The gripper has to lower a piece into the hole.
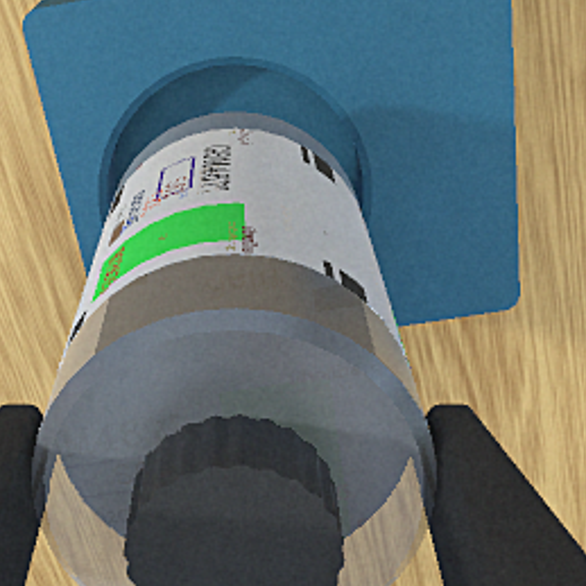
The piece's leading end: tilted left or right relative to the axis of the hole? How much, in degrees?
0°

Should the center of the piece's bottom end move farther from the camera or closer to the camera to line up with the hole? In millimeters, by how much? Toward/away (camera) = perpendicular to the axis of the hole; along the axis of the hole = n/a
1 mm farther

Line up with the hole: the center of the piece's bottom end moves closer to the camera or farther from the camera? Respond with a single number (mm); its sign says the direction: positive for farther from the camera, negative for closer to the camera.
+1

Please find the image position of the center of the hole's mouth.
(235,201)

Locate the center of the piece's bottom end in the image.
(235,238)

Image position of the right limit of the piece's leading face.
(351,238)

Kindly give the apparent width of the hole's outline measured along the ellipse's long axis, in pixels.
257

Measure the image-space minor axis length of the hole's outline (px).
251

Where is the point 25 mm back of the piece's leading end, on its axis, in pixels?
(235,282)

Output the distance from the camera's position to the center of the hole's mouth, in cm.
25.6 cm

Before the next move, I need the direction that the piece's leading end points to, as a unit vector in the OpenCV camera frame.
[0.00, -0.52, 0.85]

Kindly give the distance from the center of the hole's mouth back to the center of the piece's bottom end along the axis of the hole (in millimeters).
28

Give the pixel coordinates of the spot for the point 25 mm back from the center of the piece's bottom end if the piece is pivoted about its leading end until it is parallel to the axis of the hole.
(235,281)

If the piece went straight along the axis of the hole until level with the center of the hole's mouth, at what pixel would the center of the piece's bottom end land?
(235,198)

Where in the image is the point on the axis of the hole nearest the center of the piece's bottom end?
(235,241)
